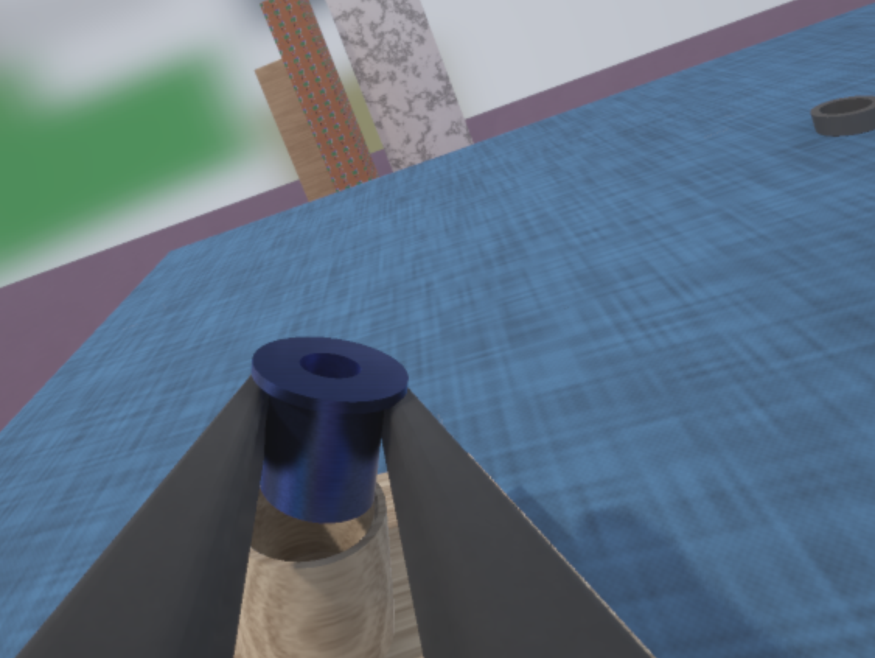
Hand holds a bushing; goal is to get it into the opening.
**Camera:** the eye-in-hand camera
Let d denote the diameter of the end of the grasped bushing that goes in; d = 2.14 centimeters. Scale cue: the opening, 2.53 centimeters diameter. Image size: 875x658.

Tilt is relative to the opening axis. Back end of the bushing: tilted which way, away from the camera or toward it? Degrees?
Away from the camera, 2°

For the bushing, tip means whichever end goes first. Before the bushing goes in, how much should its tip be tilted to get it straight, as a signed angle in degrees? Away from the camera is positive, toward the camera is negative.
+2°

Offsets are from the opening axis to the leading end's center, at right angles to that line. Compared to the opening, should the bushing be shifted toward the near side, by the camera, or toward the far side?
Toward the far side, 1.6 mm.

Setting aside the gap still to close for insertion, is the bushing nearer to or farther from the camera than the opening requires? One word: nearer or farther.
nearer

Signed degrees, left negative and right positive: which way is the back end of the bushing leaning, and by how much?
+11°

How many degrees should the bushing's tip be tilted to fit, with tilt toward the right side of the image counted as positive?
11°

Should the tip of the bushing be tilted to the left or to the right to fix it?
The tip should be tilted to the right.

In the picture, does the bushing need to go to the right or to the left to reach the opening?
It needs to go to the left.

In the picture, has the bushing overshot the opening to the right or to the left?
It has overshot to the right.

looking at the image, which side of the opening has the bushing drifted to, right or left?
right
